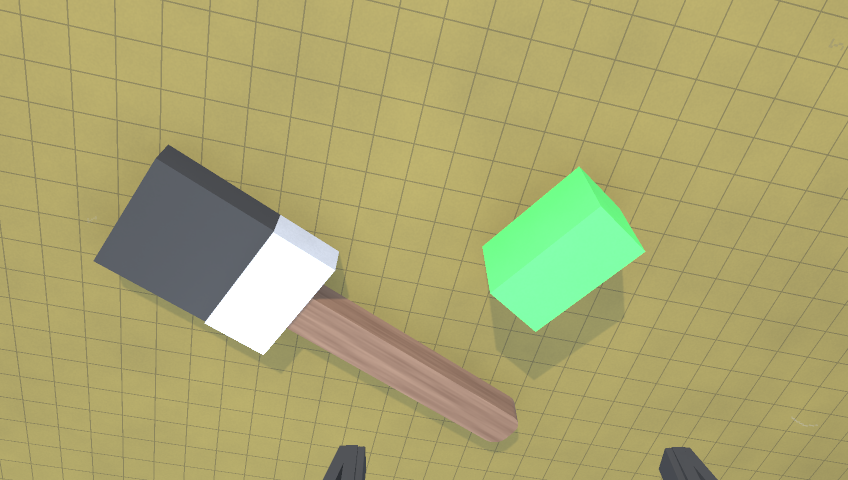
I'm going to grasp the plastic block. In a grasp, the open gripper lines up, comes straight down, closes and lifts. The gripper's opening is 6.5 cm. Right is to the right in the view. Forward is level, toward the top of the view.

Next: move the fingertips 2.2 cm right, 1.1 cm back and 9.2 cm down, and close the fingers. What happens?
It's held firmly, and lifts cleanly.
